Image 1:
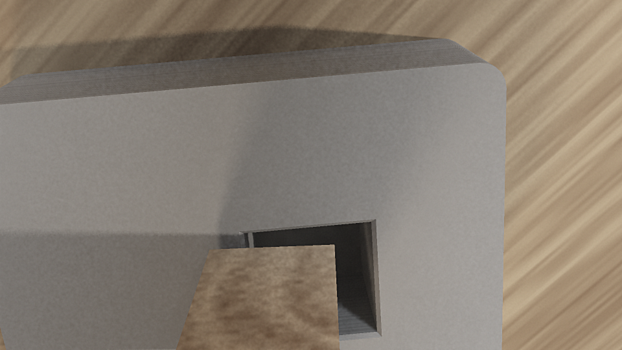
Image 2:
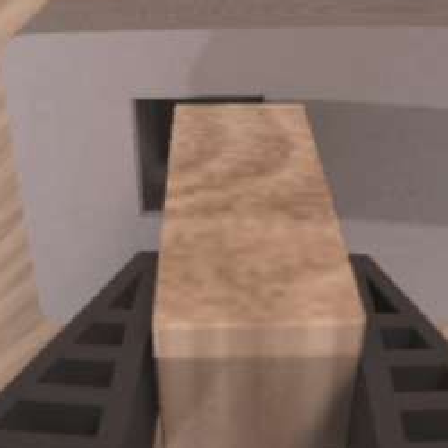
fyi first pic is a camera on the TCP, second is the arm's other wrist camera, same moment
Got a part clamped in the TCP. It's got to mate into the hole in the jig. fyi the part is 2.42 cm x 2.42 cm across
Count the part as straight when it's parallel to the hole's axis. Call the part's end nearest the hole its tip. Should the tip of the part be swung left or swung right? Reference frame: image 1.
It should be swung left.
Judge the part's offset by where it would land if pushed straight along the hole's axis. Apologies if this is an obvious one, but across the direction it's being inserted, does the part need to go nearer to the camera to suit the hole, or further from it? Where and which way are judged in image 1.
nearer
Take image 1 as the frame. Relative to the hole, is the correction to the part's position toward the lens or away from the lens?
Toward the lens
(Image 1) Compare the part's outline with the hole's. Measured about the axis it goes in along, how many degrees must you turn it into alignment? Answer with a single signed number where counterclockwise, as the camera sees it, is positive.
+2 degrees
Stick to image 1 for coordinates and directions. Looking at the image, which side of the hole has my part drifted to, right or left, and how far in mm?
Left, 7.6 mm
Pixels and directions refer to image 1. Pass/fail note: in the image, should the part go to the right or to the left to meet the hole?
To the right
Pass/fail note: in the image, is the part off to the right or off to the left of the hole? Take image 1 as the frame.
Off to the left
